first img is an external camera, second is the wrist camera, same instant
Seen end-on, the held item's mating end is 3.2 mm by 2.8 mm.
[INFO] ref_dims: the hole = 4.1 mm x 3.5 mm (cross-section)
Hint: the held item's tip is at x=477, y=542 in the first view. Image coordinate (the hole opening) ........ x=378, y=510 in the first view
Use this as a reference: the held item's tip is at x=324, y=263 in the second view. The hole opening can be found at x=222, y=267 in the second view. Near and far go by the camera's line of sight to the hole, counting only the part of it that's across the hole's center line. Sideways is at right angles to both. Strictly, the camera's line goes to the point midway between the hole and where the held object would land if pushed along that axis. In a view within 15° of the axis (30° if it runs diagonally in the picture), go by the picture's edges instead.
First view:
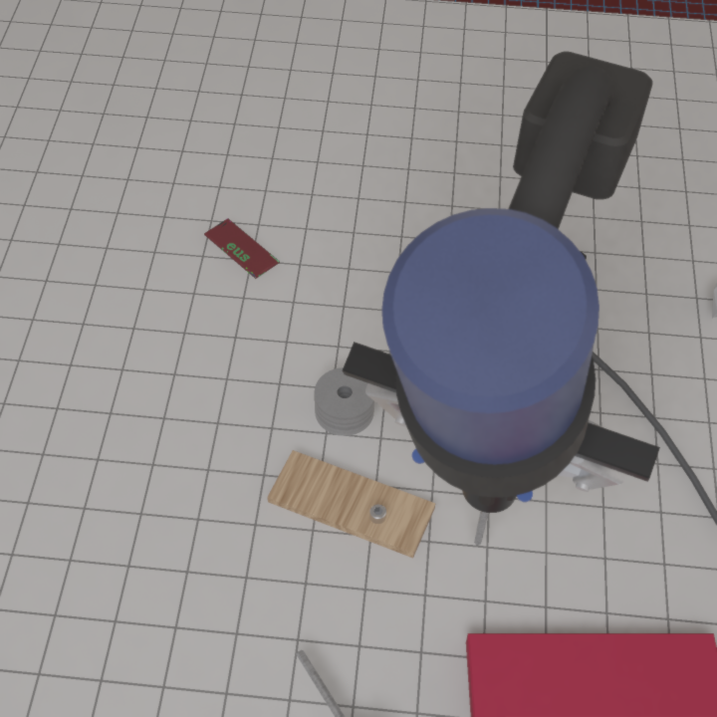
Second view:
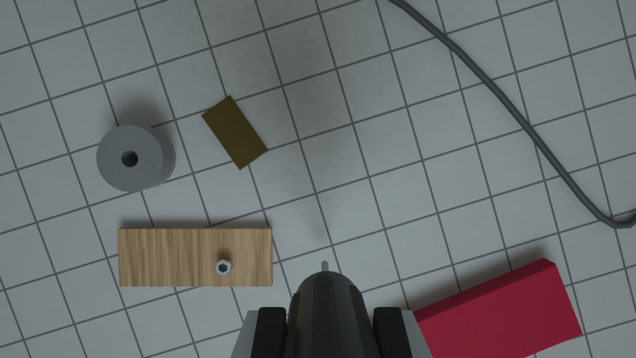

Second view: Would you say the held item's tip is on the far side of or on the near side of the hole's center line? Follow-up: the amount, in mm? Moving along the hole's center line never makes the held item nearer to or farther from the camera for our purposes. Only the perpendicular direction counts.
16.9 mm to the near side
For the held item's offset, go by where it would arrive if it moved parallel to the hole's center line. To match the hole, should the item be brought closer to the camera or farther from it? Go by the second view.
Farther
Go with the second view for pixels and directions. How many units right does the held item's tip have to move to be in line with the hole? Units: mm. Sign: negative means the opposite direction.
-39.4
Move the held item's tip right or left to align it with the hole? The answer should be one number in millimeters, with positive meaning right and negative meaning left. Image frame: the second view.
-39.4
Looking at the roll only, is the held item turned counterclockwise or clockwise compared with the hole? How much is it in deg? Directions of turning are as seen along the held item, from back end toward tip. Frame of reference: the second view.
Can't tell exactly from this view: somewhere between 14° clockwise and 18° counterclockwise. A closer look or another angle would help.
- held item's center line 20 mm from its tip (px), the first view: x=483, y=518
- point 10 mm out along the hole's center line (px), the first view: x=378, y=498
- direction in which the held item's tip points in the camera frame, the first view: [-0.02, 0.60, 0.80]
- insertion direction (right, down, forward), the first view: [-0.01, 0.60, 0.80]
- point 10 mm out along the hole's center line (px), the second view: x=217, y=275
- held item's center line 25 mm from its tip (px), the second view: x=325, y=284
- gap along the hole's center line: 1.2 mm
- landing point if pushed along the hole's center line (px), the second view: x=324, y=263
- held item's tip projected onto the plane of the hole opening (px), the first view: x=477, y=543
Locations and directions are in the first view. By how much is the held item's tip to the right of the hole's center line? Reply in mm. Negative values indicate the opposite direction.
+42.0
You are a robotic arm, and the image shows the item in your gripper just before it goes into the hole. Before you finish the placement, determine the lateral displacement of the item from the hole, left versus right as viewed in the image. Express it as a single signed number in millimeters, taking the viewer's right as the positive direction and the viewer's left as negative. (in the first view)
+42.0 mm
